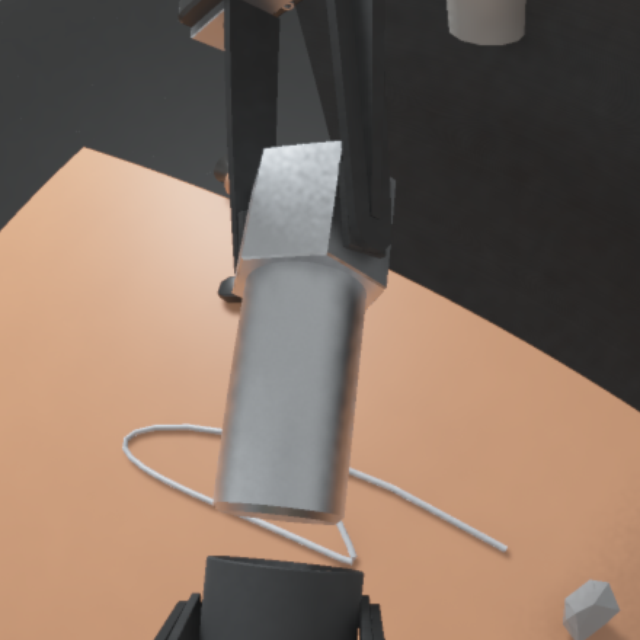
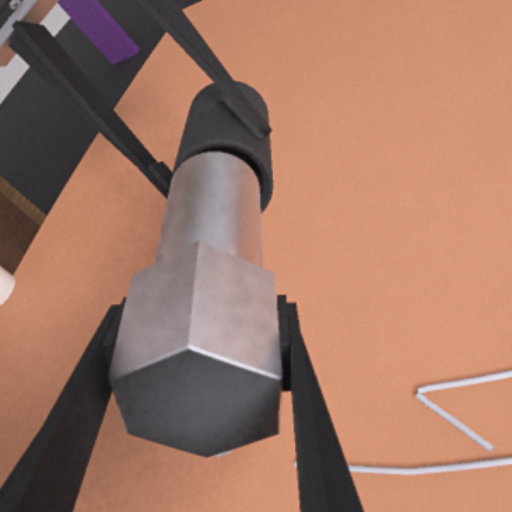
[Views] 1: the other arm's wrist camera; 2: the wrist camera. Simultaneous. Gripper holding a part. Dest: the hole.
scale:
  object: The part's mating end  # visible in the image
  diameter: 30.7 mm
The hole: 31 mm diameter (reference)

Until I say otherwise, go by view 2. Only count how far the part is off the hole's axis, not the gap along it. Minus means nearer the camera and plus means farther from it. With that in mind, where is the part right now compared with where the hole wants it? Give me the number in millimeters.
-5 mm
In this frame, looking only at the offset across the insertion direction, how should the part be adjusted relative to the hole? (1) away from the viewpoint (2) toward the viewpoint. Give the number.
1
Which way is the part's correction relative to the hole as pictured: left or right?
Right
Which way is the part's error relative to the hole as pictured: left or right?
Left
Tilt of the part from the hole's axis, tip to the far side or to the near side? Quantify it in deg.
0.6 deg to the near side
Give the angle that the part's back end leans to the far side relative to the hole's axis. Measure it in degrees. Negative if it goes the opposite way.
0.6
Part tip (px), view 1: (277, 518)
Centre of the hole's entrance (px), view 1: (285, 563)
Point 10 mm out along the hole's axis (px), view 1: (289, 522)
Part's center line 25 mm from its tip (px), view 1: (289, 413)
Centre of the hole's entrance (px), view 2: (221, 187)
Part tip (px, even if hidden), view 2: (215, 189)
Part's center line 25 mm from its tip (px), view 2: (211, 231)
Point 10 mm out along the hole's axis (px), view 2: (220, 201)
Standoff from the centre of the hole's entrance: 11 mm
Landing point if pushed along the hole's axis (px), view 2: (216, 174)
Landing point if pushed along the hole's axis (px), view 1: (273, 563)
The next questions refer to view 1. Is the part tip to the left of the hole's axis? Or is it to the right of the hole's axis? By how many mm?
3 mm left
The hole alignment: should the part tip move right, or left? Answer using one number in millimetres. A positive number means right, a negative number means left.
3
